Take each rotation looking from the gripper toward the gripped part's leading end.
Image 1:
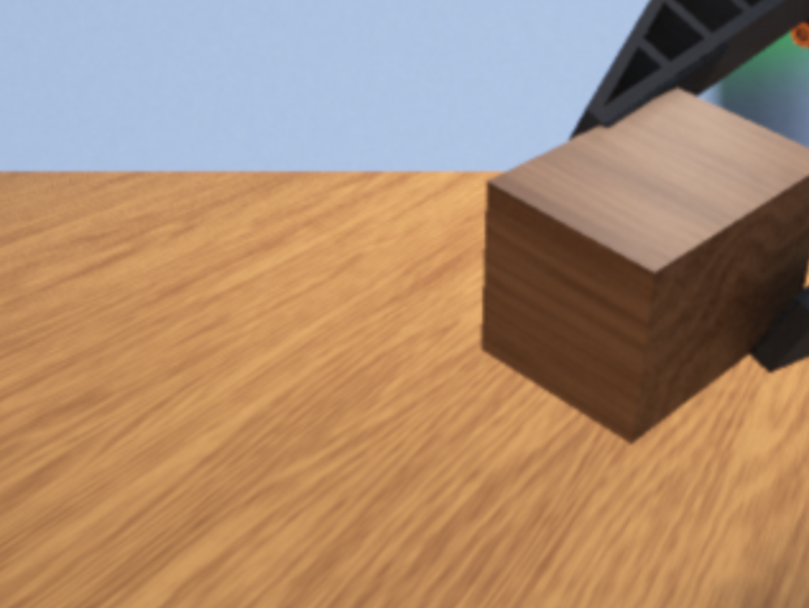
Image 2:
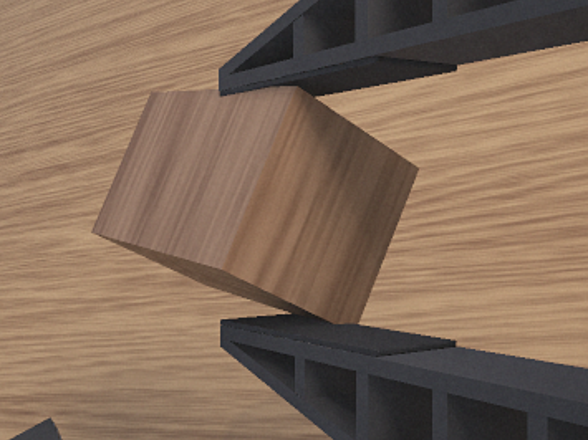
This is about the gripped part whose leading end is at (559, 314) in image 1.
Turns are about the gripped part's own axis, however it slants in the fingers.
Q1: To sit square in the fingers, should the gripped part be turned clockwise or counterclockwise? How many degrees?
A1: Counterclockwise, 23°

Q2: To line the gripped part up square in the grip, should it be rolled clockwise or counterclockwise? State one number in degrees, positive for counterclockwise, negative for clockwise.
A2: 23
